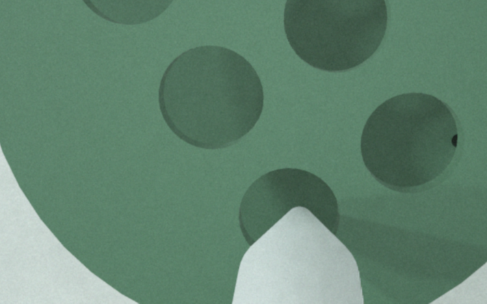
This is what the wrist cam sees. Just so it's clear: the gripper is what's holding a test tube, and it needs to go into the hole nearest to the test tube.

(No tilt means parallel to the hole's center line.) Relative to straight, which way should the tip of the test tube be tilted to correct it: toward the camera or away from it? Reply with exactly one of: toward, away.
away

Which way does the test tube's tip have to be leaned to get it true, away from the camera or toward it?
Away

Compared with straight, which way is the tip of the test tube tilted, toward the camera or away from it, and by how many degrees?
Toward the camera, 10°

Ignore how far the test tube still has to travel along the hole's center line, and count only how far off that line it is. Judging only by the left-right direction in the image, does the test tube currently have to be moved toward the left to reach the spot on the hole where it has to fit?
Yes

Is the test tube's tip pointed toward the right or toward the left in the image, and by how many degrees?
Toward the right, 2°

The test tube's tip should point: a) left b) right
a

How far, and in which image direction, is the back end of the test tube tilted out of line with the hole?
2° to the left
